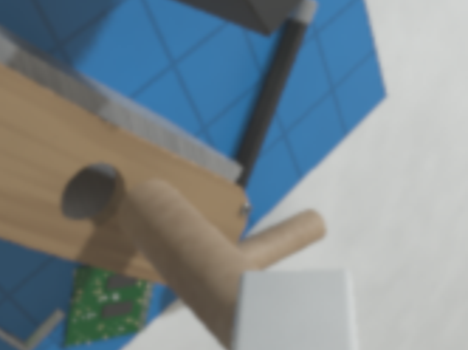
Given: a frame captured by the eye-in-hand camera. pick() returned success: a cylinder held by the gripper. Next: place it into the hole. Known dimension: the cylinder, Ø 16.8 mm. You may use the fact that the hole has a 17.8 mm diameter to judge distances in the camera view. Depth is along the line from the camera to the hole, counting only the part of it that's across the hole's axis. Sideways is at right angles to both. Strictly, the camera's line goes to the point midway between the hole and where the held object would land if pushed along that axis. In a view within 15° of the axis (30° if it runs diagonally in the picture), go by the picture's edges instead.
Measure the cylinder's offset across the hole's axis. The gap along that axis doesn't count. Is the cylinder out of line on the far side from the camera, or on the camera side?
On the far side from the camera, 12.6 mm.

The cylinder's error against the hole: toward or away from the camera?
Away

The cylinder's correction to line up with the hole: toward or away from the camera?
Toward

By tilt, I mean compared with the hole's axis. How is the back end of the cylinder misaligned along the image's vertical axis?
Tilted down

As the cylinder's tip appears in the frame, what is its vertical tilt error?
Tip tilted up

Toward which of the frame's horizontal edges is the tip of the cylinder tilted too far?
Toward the top edge

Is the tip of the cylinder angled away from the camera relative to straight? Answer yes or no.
yes
